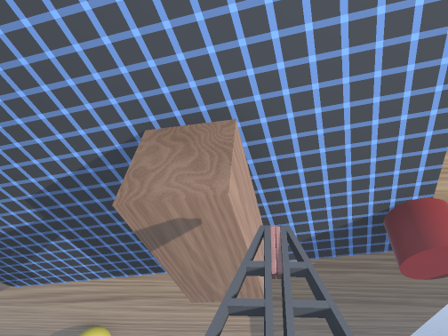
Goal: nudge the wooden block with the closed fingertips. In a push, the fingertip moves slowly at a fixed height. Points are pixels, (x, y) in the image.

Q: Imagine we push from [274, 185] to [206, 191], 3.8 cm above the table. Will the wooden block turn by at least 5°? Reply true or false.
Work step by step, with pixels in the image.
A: In the image, it goes mostly left.
The center of mass is at [211, 222]. Projected to the push's height, it's at [210, 229].
The push's line passes above the center of mass.
Pushing left, above the center of mass, turns it counterclockwise.
Answer: true
